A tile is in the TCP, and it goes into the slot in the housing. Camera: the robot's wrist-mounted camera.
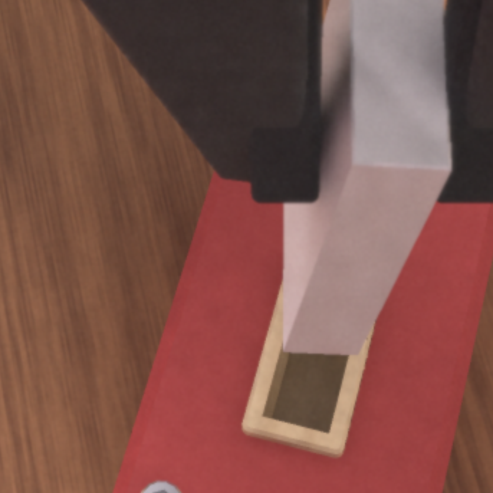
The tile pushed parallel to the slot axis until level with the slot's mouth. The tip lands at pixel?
[309, 354]

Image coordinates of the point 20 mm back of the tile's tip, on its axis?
[353, 168]

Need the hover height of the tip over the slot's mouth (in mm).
26 mm

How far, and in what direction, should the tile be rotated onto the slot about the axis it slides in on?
14.3 degrees clockwise

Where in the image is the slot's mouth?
[317, 341]

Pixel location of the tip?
[319, 257]

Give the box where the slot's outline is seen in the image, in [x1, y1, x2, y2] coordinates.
[262, 254, 370, 433]

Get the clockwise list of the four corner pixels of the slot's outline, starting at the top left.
[306, 254], [370, 270], [329, 433], [262, 416]

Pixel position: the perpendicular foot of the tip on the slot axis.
[329, 243]

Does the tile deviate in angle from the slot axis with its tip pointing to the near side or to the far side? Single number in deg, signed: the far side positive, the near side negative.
0.8

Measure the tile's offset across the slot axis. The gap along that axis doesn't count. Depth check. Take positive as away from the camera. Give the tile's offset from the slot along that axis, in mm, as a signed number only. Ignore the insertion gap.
-2

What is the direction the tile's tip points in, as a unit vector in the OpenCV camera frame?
[-0.13, 0.45, 0.89]
